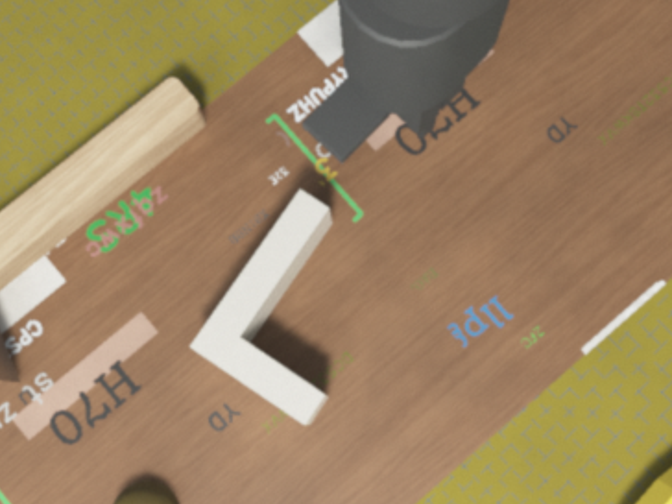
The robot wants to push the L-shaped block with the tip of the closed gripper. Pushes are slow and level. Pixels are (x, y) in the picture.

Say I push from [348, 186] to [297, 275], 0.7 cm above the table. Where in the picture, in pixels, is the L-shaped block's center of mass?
[268, 316]

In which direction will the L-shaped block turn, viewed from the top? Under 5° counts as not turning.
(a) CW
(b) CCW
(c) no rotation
c
